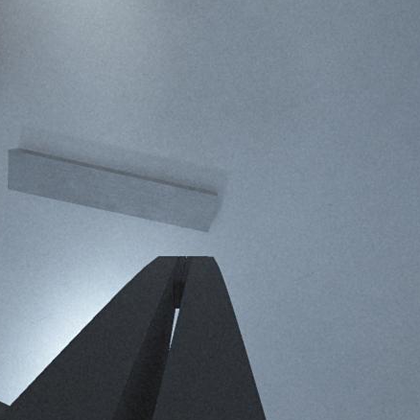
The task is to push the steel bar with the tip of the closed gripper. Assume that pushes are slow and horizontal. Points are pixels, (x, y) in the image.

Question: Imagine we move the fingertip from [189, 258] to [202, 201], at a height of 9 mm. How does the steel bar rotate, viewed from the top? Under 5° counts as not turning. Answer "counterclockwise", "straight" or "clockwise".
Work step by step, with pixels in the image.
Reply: In the image, it goes mostly up.
The center of mass is at [114, 190].
The push's line passes right of the center of mass.
Pushing up, right of the center of mass, turns it counterclockwise.
Answer: counterclockwise
